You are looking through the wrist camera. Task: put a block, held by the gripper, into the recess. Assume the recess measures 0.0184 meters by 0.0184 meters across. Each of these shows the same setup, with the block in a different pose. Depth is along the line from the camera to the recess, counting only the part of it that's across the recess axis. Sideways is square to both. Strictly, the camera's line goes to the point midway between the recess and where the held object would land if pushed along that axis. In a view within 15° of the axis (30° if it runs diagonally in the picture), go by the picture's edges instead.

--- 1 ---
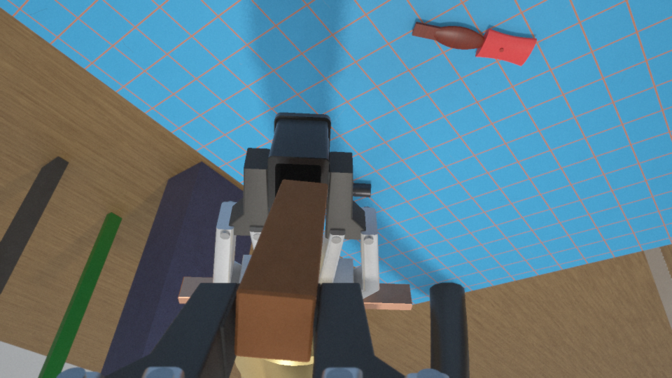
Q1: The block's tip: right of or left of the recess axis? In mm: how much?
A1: 2.8 mm right

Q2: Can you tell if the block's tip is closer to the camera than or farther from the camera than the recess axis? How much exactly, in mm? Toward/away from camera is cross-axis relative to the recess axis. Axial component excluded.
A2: 0.9 mm farther

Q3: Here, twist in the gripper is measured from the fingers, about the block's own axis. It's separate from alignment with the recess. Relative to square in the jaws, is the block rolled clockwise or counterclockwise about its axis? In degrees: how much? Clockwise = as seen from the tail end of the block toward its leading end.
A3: 6 deg clockwise

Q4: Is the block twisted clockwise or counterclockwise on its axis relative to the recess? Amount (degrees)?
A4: 2 deg clockwise
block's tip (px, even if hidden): [303, 202]
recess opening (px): [297, 185]
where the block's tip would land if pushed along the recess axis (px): [304, 187]

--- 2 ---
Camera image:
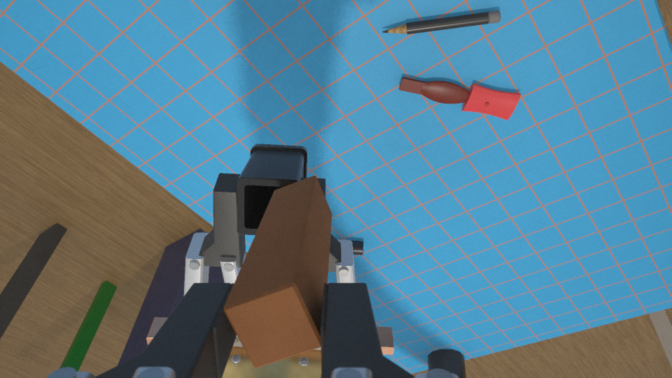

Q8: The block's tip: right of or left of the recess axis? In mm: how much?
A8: 13.0 mm right

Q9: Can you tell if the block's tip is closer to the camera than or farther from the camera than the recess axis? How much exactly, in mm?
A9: 7.5 mm closer

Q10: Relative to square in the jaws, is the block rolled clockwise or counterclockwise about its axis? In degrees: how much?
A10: 21 deg counterclockwise

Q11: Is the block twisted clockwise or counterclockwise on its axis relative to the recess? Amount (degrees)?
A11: 25 deg counterclockwise
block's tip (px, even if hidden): [303, 202]
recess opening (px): [267, 208]
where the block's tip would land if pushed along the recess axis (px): [303, 197]

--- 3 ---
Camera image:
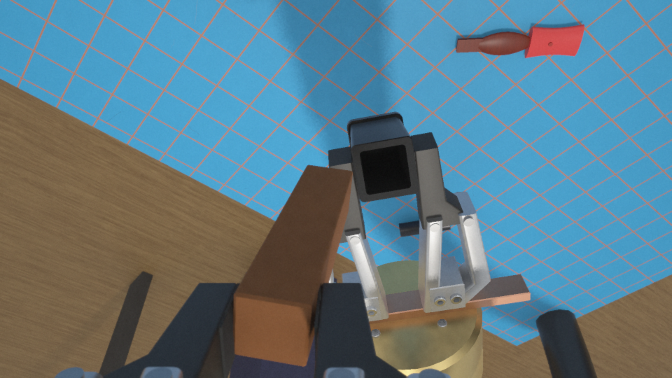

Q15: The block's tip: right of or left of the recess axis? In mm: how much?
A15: 22.9 mm left

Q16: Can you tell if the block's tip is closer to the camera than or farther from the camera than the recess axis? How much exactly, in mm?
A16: 1.4 mm farther

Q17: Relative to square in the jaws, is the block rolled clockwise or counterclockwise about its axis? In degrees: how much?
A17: 6 deg clockwise

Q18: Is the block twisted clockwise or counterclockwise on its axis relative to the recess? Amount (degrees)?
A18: 16 deg clockwise
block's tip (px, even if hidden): [327, 188]
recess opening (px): [385, 170]
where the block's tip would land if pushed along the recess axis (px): [329, 178]

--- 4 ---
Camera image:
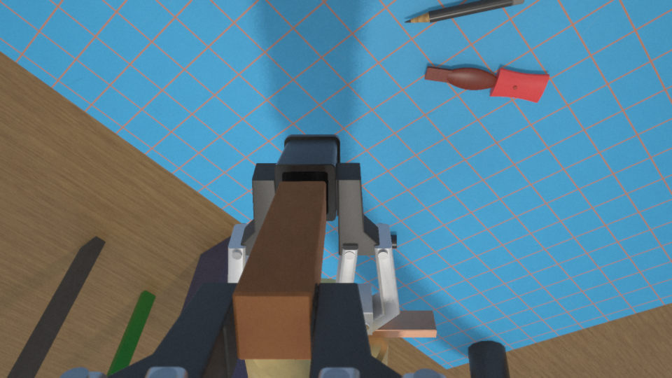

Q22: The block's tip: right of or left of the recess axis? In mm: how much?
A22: 0.0 mm

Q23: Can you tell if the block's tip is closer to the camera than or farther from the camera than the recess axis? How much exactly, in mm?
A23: 0.0 mm

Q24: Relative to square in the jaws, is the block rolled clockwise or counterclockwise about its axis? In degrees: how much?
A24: 0 deg

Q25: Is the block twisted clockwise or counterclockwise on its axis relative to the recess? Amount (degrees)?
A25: 0 deg
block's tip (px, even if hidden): [303, 202]
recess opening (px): [305, 193]
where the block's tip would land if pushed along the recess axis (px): [305, 193]

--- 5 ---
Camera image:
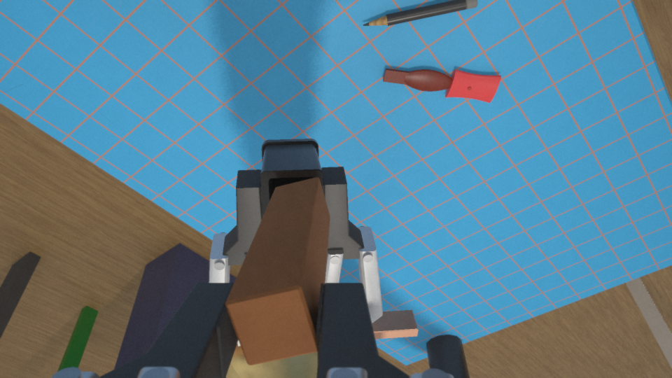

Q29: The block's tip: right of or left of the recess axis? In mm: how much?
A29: 3.9 mm right

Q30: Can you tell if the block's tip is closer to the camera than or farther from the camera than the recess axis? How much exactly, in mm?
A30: 1.1 mm closer

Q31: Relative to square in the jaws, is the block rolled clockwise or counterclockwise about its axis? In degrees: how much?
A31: 14 deg counterclockwise

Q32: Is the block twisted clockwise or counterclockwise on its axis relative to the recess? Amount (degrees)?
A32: 14 deg counterclockwise
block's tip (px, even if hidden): [303, 202]
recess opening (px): [292, 199]
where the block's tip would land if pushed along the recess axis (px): [302, 196]

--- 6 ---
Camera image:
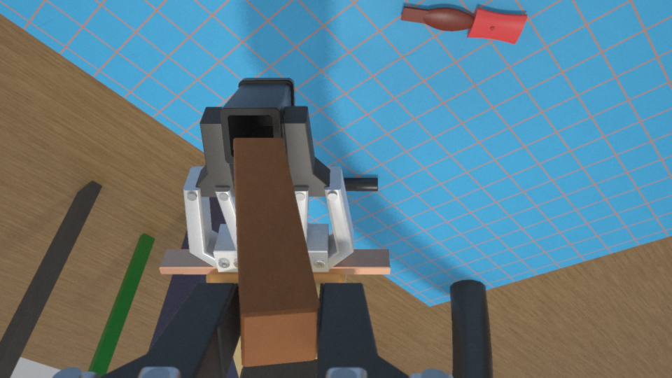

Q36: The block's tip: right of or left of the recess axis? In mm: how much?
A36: 6.0 mm right

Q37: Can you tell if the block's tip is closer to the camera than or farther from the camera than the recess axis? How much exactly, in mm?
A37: 4.1 mm closer

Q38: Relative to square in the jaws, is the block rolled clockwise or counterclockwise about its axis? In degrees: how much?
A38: 6 deg clockwise

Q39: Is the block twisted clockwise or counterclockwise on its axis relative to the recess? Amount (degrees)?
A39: 5 deg clockwise
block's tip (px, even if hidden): [258, 158]
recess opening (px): [251, 136]
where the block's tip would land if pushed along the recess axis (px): [268, 134]

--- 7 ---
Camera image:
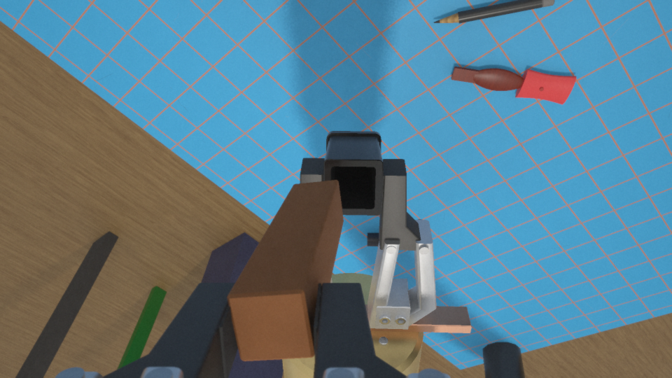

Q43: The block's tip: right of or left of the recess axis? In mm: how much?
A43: 12.9 mm left

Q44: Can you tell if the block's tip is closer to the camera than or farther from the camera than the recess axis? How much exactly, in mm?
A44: 2.0 mm farther

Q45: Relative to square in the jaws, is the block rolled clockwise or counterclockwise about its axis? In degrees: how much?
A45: 7 deg counterclockwise

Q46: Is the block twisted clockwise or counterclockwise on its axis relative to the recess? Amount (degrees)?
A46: 8 deg counterclockwise
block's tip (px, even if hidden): [318, 203]
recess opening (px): [353, 188]
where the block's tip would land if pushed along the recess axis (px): [321, 189]

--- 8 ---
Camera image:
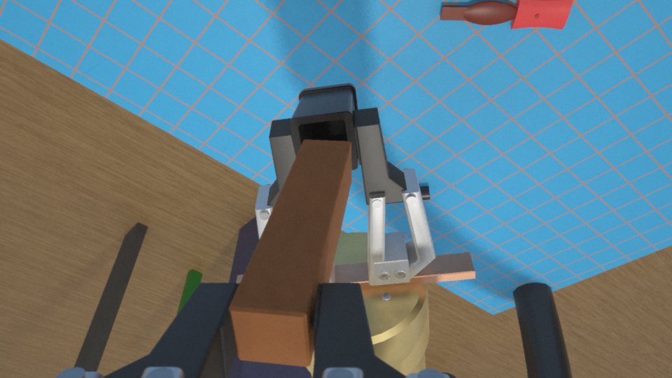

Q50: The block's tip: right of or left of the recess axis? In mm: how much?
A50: 2.5 mm right

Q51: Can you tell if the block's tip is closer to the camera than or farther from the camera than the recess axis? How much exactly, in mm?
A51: 0.9 mm farther

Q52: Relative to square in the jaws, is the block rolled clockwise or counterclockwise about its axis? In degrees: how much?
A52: 1 deg counterclockwise

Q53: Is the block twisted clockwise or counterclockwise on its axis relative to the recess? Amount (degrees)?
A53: 7 deg clockwise
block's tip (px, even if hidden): [328, 161]
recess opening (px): [324, 144]
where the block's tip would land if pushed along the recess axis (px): [330, 147]
